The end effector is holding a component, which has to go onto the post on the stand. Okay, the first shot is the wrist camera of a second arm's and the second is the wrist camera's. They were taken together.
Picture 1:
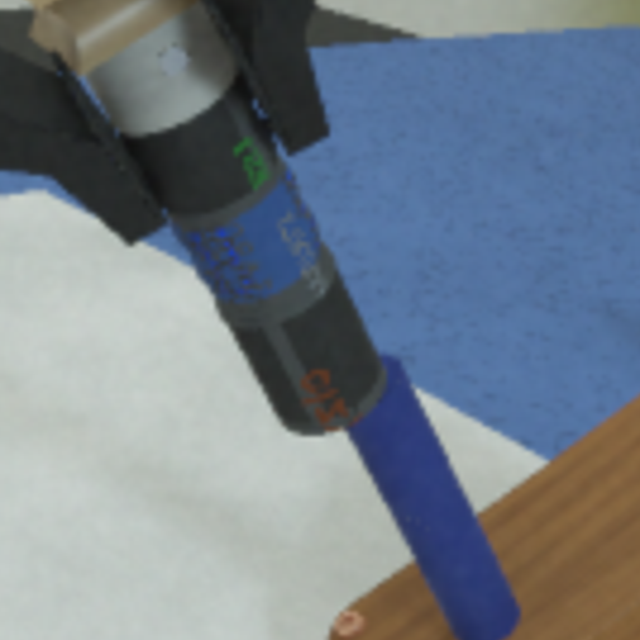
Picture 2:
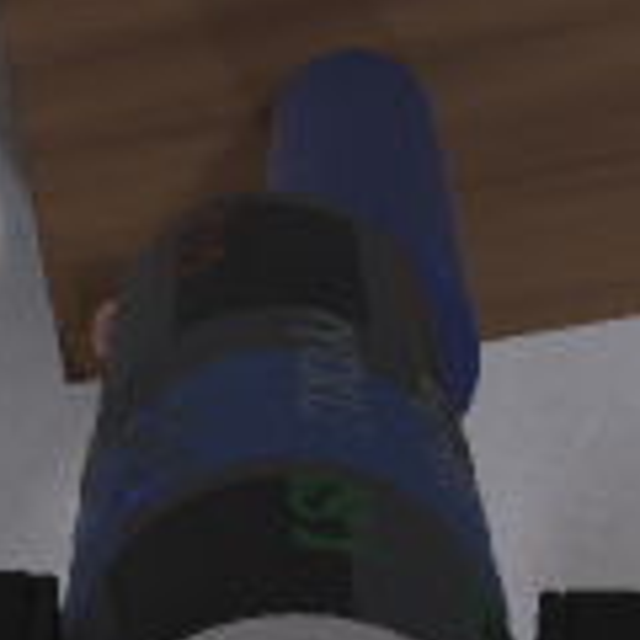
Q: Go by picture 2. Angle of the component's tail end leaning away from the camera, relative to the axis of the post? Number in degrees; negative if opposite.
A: 2
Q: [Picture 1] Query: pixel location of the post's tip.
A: (364, 381)
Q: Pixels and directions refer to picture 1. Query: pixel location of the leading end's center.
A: (331, 394)
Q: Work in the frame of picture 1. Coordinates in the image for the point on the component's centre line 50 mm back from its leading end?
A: (187, 117)
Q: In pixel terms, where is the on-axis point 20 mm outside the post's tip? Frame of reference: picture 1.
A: (308, 278)
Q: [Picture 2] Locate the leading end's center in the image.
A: (270, 350)
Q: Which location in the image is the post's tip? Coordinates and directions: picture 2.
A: (367, 358)
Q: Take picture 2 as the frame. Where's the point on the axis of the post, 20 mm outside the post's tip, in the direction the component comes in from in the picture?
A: (374, 488)
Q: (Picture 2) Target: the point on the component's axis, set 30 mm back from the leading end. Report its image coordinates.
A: (282, 582)
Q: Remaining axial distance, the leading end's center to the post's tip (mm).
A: 0.5 mm
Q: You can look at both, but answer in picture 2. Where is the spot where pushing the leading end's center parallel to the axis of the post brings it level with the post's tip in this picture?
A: (271, 347)
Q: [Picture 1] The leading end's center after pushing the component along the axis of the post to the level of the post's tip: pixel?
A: (333, 397)
